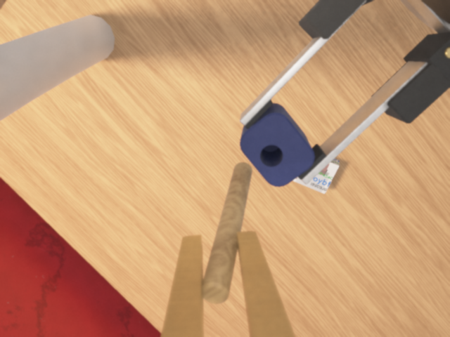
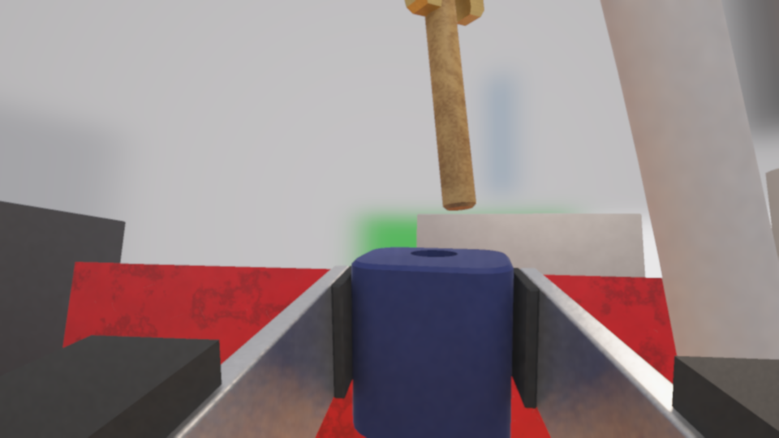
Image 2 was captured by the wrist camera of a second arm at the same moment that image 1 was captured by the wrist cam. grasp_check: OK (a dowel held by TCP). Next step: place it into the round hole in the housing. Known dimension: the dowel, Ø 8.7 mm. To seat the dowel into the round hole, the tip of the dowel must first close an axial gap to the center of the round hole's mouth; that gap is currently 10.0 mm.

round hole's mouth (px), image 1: (271, 156)
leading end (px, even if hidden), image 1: (243, 169)
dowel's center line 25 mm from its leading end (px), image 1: (236, 197)
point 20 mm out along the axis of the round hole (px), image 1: (272, 167)
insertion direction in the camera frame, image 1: [0.08, -0.28, 0.96]
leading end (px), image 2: (459, 208)
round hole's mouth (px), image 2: (433, 253)
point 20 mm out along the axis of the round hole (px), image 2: (434, 166)
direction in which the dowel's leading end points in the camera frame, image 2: [0.07, 0.99, -0.14]
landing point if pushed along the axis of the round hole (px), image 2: (459, 246)
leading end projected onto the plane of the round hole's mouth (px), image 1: (244, 163)
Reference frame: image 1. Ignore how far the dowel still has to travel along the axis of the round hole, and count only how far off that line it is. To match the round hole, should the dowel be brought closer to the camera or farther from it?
Closer
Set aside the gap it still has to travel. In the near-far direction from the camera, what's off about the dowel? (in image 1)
It's too far from the camera.
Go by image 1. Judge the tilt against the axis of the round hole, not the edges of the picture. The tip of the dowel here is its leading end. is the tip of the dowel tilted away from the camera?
no
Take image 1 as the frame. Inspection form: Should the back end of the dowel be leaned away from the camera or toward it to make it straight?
The back end should be leaned 12° toward the camera.
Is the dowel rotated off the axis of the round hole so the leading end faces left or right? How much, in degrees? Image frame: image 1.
4 degrees right
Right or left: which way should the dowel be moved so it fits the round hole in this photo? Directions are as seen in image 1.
right
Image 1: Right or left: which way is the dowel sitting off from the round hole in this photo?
left
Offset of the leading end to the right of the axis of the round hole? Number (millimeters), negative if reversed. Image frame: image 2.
6
